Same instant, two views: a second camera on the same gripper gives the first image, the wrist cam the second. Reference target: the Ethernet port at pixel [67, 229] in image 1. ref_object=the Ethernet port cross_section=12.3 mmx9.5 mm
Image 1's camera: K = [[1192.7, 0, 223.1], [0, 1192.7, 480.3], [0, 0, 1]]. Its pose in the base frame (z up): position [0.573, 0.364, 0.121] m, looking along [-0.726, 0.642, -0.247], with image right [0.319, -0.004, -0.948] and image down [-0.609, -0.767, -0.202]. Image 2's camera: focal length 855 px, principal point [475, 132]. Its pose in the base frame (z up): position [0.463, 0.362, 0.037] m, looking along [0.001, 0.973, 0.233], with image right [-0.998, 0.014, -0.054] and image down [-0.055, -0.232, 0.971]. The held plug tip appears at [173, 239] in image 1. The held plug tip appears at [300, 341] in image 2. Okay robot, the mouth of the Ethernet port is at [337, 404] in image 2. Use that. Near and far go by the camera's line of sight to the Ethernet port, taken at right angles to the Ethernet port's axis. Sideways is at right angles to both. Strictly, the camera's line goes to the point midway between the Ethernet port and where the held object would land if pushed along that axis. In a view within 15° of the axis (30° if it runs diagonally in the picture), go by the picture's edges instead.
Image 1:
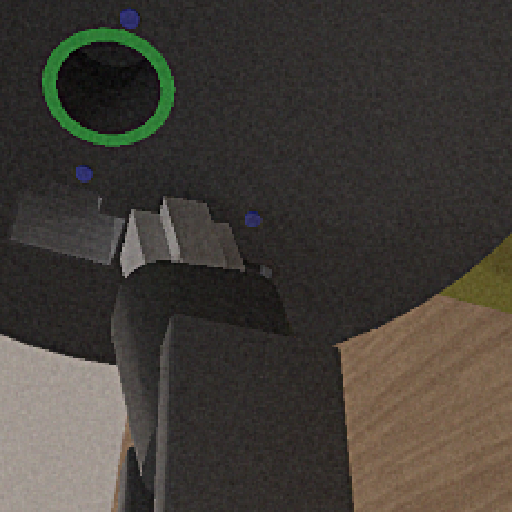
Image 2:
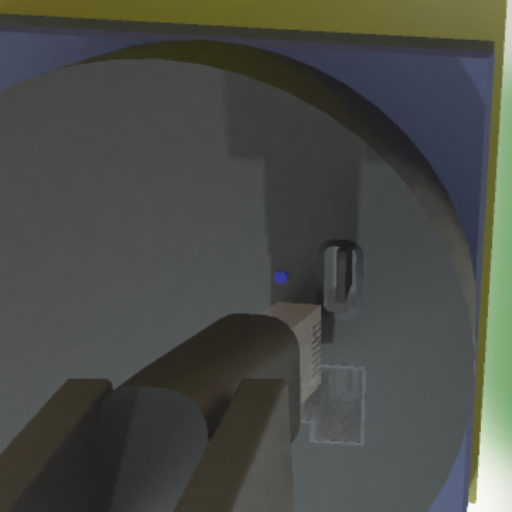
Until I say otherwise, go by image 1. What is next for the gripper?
Tilt the held plug's tail end 9.2° left and 8.5° farther from the camera, pivoting on its tip. Roll it 3.1° clockwise, as seen from its tail end. Move the held plug 13 mm left and 3 mm farther from the camera. Then push it straight in.
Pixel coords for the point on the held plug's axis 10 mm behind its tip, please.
[187, 287]
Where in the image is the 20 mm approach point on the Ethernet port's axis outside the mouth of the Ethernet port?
[52, 346]
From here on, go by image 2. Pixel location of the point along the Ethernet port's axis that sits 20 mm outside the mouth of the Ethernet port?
[311, 488]
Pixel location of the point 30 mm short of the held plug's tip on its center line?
[197, 431]
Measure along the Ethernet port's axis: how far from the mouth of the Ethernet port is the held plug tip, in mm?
3 mm
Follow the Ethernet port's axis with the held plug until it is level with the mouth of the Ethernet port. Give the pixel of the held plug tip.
[304, 331]
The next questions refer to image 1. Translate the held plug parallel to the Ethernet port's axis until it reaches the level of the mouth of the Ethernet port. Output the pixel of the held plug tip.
[174, 222]
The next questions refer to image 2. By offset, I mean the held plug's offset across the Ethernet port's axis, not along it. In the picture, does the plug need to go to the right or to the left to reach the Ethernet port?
It needs to go to the right.
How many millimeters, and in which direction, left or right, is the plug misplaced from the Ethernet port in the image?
9 mm, left
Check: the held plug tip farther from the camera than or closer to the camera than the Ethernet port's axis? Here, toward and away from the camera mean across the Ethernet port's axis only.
Closer
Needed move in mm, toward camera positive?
-10 mm
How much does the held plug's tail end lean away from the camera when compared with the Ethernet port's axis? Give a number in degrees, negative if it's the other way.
-4.0
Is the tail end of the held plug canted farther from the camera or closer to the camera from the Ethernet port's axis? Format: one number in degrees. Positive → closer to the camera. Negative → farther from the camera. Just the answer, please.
4.0
